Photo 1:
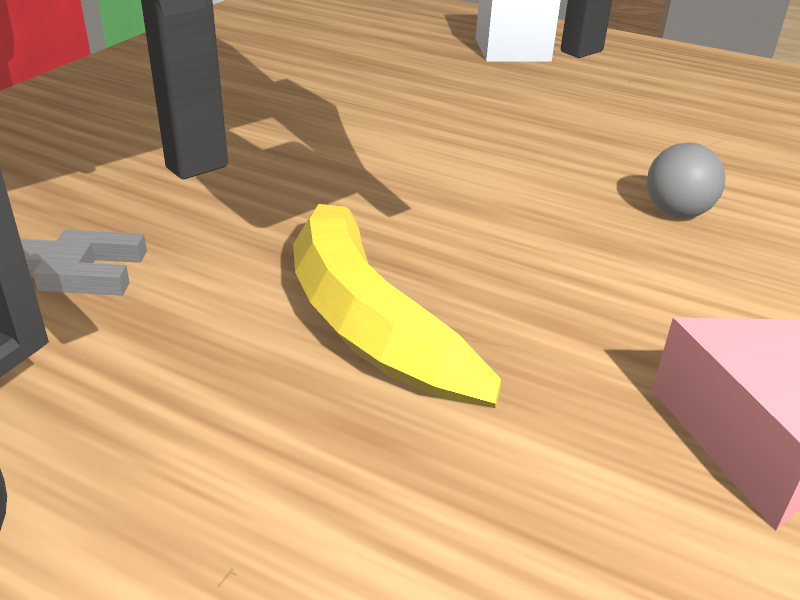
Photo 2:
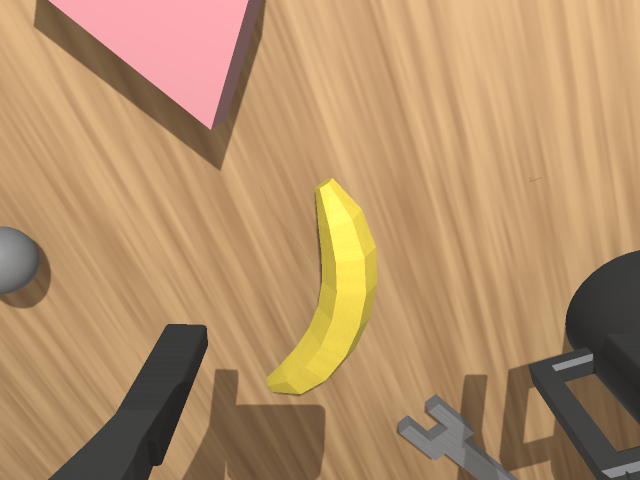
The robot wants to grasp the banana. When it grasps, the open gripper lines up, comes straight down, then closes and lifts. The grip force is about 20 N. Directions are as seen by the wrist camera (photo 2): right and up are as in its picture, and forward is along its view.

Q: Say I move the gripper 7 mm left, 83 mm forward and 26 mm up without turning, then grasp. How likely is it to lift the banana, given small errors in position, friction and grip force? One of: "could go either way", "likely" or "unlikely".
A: could go either way

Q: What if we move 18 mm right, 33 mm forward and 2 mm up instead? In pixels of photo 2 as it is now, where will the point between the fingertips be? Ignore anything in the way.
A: (441, 313)

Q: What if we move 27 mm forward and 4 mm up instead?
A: (389, 309)

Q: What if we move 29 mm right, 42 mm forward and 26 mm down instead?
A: (462, 386)

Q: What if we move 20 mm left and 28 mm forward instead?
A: (330, 321)
